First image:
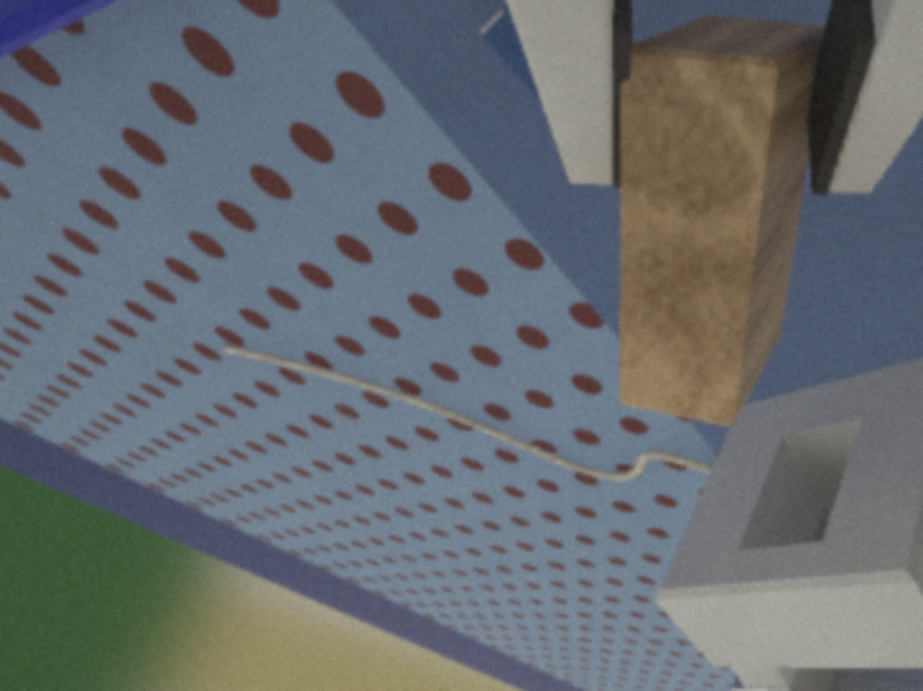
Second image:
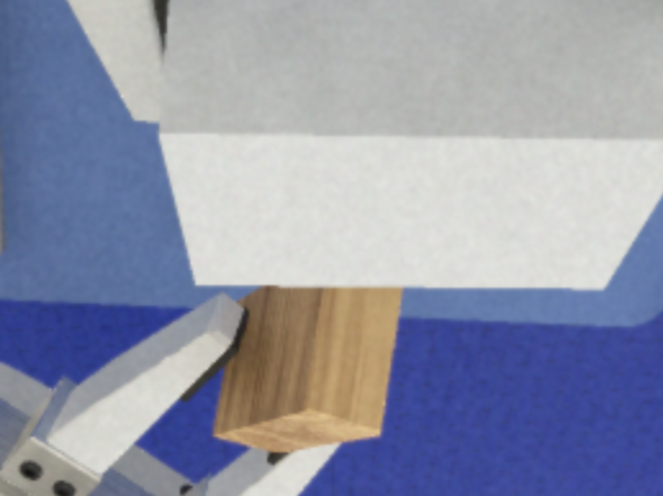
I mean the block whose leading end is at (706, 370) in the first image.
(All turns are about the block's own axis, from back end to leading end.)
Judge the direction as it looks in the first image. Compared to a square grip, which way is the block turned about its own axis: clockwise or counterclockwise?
Clockwise
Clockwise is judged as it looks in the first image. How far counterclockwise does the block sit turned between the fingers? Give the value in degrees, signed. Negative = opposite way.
-20
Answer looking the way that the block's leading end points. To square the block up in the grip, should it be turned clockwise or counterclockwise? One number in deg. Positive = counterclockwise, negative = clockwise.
20
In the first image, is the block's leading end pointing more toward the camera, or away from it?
Away
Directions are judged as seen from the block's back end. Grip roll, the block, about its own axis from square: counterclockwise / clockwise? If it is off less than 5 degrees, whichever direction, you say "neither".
Clockwise
